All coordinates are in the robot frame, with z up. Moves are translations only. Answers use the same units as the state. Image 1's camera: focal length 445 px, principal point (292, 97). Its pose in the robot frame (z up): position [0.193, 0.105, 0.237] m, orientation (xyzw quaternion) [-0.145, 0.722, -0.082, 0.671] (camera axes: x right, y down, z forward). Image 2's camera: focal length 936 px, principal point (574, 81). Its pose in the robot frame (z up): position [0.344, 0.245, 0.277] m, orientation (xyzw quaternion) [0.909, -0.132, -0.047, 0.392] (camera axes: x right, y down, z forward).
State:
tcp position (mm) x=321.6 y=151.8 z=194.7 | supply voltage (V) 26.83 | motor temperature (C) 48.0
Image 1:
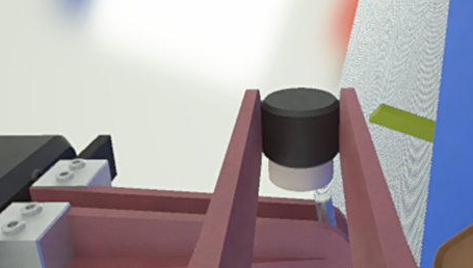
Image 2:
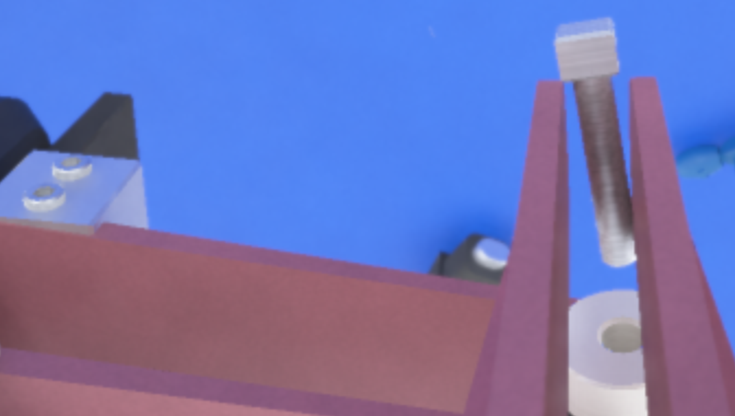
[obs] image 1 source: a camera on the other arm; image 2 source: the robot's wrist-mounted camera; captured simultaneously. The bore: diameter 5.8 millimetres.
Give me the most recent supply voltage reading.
26.83 V
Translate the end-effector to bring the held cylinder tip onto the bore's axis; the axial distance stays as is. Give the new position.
x=321.9 y=154.0 z=200.8
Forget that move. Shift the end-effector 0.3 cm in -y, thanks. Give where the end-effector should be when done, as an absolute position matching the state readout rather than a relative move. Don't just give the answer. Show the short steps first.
Now at x=321.6 y=151.8 z=194.7
Move by x=0.0 y=-3.0 z=0.0
x: 321.6 + 0.0 = 321.6
y: 151.8 - 3.0 = 148.8
z: 194.7 + 0.0 = 194.7
Final answer: x=321.6 y=148.8 z=194.7
